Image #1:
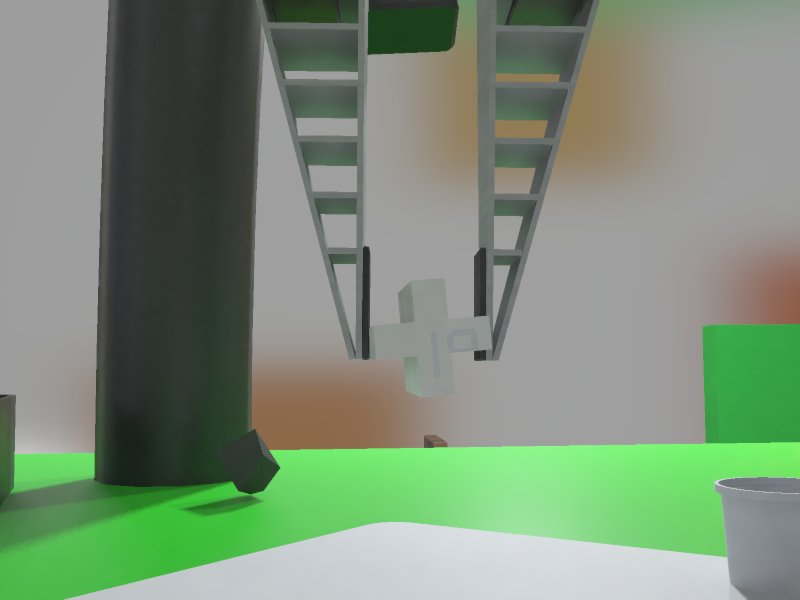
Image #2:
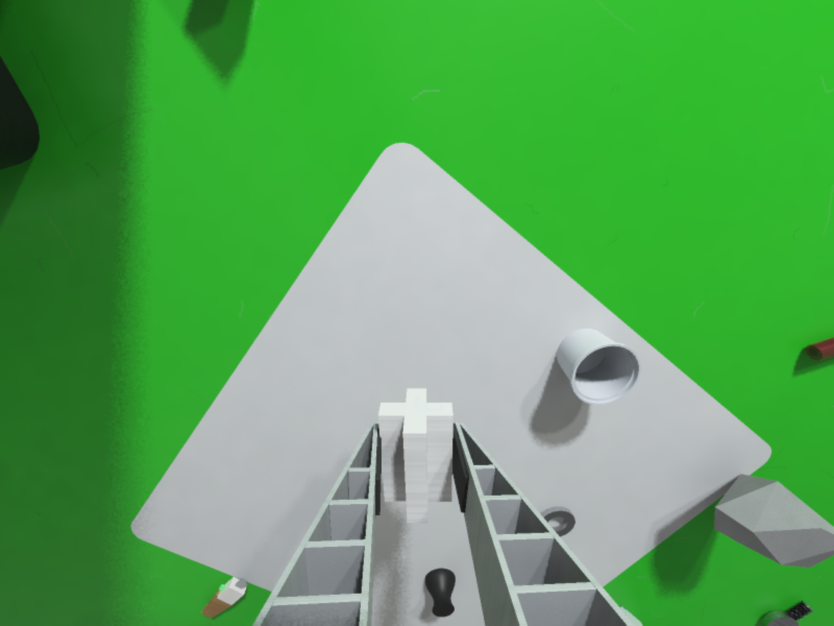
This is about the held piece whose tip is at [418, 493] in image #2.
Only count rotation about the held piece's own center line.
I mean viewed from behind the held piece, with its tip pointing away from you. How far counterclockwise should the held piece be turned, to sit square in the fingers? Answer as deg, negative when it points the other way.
6
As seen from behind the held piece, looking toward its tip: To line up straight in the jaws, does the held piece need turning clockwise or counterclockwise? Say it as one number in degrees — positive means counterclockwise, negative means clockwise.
6
